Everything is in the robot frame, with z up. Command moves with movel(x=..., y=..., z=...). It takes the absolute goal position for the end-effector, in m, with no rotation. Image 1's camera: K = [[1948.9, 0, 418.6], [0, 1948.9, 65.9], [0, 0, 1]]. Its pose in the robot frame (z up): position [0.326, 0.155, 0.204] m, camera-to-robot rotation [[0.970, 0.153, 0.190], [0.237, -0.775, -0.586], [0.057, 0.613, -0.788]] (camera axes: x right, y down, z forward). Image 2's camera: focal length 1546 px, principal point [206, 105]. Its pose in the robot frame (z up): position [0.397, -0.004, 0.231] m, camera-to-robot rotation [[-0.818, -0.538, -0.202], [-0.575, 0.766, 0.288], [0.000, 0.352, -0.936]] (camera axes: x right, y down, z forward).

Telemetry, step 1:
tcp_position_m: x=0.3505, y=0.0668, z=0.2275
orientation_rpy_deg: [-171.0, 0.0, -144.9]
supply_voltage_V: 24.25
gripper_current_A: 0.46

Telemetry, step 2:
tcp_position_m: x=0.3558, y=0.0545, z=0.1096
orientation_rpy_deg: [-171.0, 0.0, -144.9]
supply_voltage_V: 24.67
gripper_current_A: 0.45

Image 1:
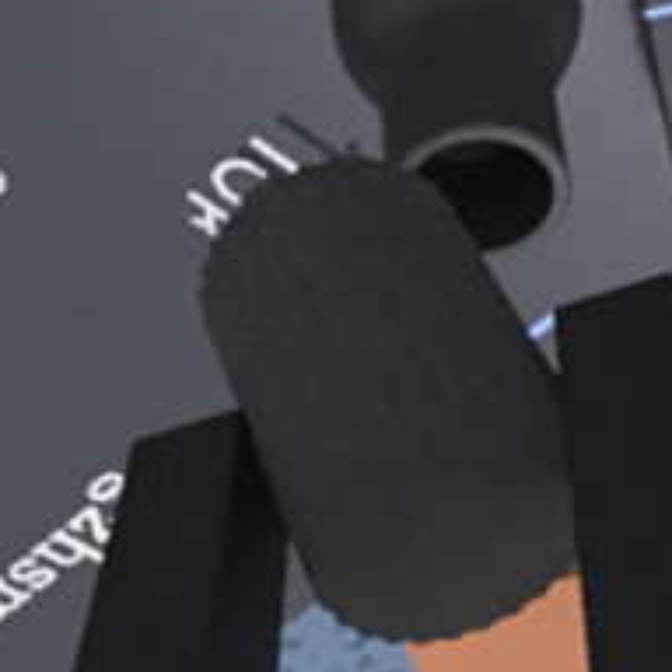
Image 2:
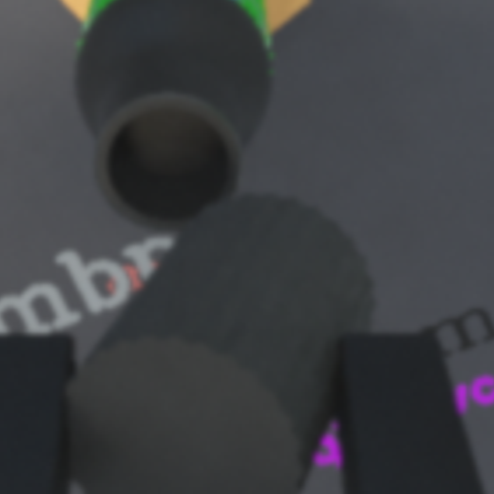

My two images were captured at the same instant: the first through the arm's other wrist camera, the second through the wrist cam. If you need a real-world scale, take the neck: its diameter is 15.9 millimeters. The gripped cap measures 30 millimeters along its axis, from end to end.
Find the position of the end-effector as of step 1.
x=0.3505, y=0.0668, z=0.2275

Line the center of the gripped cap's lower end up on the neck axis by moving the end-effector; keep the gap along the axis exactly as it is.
movel(x=0.3692, y=0.0537, z=0.1096)

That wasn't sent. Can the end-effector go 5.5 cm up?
movel(x=0.3558, y=0.0545, z=0.1646)
